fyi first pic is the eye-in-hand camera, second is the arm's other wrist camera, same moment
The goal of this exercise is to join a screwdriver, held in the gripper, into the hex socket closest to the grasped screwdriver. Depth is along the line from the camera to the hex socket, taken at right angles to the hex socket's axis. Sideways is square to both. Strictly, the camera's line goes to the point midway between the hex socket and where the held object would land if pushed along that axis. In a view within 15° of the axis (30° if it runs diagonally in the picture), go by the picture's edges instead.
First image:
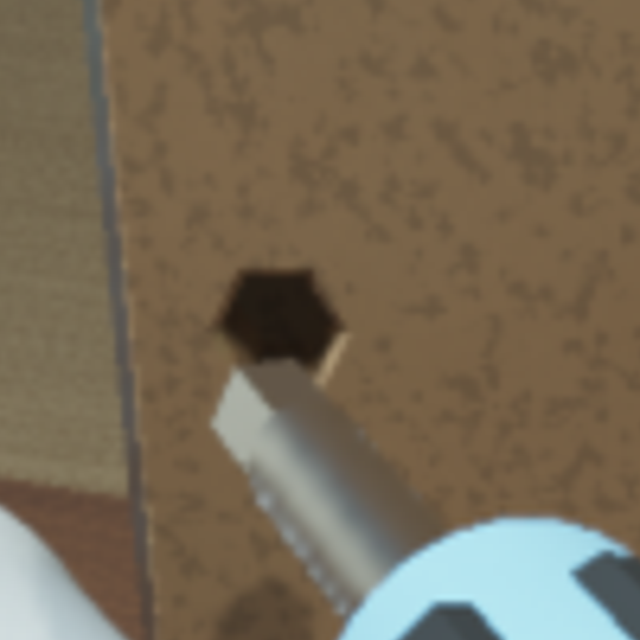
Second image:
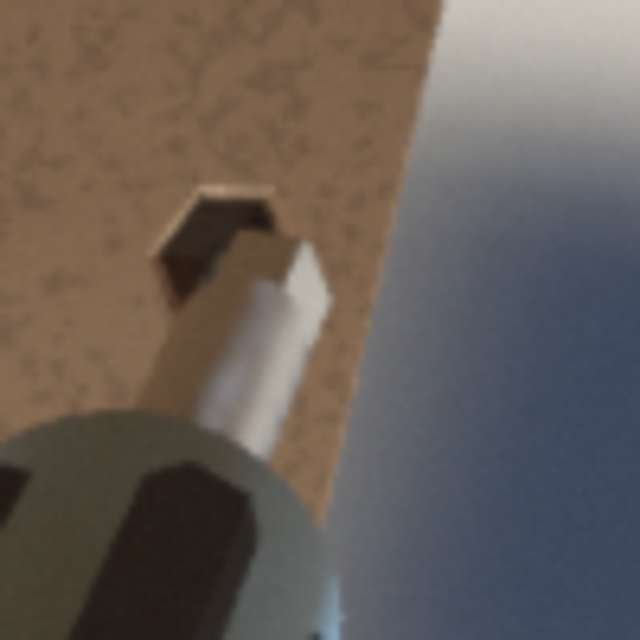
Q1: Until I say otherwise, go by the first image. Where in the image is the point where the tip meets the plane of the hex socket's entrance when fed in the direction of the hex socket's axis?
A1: x=281, y=362
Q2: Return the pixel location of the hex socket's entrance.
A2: x=278, y=333
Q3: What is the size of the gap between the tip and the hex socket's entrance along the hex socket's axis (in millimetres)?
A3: 10.9
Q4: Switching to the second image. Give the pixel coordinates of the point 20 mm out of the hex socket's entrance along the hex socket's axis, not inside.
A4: x=289, y=379
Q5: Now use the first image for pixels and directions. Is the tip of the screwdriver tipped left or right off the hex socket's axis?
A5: left
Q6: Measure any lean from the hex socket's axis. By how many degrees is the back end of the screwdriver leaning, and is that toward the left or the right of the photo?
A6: 20°, toward the right.
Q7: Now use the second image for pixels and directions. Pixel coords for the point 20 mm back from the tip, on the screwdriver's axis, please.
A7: x=212, y=407
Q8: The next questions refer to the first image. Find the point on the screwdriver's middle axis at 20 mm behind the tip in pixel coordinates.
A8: x=352, y=519
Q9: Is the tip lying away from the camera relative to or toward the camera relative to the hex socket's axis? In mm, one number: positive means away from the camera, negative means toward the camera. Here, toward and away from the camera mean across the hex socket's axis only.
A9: 1.9
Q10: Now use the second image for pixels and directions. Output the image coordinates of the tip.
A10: x=263, y=289
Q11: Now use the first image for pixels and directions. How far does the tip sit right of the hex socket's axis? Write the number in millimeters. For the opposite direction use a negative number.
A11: 0.7
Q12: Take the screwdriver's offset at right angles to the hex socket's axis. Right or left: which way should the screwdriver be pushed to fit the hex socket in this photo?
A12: It should be pushed to the left.
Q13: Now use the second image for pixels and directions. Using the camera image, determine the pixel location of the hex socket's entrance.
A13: x=225, y=256
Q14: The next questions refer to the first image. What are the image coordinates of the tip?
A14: x=268, y=413
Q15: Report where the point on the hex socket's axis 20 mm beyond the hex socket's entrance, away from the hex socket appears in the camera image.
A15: x=252, y=429
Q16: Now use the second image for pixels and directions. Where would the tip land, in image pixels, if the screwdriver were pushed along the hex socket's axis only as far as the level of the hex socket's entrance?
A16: x=229, y=225
